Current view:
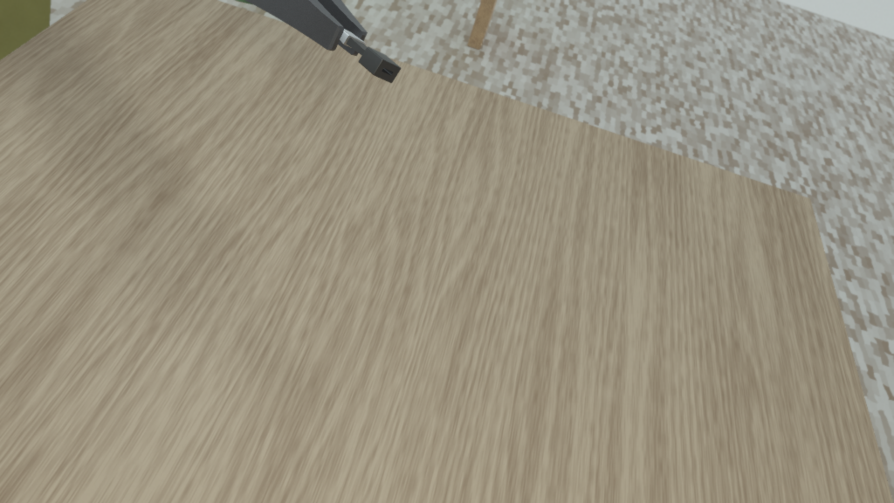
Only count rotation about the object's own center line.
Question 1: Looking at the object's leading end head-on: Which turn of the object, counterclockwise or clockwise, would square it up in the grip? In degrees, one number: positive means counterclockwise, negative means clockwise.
10.0
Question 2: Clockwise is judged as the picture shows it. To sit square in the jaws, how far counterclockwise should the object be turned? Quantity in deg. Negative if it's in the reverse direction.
10.0
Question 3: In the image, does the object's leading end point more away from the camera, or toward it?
Toward
